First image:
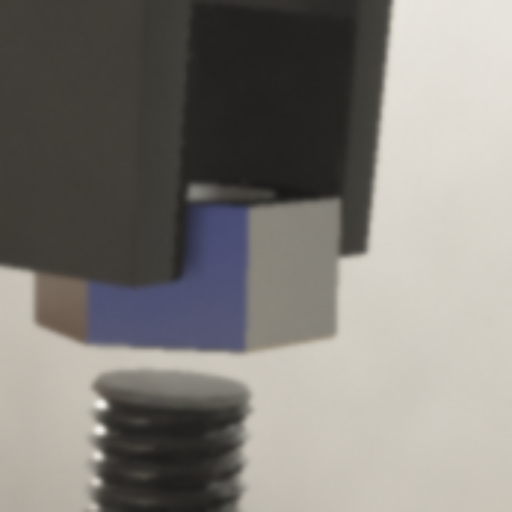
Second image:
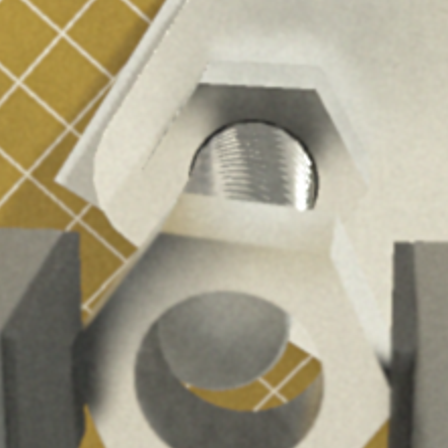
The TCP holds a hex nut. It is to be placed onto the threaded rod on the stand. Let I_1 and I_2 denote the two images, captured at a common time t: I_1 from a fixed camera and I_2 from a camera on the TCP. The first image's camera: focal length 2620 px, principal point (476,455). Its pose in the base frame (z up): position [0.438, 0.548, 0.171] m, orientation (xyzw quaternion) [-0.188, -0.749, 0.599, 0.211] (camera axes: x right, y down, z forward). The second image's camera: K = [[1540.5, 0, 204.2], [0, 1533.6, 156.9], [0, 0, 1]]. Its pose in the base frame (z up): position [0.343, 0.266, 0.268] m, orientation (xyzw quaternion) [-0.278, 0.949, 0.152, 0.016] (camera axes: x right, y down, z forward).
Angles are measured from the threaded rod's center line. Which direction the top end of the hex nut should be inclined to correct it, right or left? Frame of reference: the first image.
It should be inclined to the right.
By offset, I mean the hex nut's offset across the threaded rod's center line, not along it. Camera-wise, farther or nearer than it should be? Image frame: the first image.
Farther
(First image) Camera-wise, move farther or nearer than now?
Nearer
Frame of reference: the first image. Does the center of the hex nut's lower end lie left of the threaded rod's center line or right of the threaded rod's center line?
right
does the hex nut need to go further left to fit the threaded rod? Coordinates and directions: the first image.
yes
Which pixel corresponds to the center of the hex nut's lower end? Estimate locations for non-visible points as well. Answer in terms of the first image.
(184,331)
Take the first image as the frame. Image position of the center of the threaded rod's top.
(173,382)
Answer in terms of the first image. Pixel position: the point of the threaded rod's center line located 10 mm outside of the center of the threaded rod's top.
(180,280)
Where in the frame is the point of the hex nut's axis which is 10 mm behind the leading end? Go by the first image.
(186,229)
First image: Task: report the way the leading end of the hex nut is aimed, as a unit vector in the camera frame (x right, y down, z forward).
[-0.04, 0.98, 0.18]
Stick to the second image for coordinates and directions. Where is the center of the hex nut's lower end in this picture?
(244,329)
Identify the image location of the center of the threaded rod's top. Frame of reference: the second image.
(213,321)
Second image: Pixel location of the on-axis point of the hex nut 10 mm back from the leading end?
(232,366)
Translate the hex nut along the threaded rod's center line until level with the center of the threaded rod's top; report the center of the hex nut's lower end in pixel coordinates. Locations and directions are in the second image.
(248,311)
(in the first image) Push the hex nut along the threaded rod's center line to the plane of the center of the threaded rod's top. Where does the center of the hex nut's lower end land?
(181,377)
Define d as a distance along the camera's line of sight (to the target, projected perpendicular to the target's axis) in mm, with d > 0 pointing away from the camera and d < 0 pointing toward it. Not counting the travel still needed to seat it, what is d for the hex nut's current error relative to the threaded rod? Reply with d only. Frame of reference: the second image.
-2.0
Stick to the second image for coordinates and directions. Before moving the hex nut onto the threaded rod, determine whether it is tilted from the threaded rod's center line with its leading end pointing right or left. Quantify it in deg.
1 degree right
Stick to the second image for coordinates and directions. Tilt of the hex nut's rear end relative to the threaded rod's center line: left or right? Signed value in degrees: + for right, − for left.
-1
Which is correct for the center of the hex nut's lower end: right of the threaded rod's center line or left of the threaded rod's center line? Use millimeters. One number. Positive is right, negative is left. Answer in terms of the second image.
3.1
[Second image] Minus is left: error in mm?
3.1 mm
